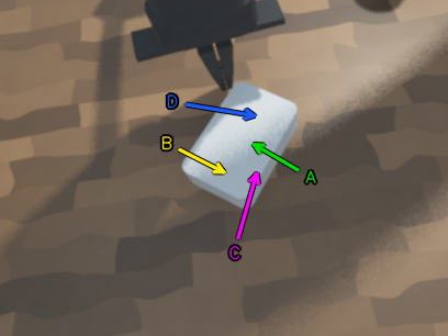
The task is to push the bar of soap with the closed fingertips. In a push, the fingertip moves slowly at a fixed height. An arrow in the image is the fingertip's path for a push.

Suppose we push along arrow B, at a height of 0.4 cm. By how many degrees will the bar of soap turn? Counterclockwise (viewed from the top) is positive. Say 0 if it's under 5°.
31
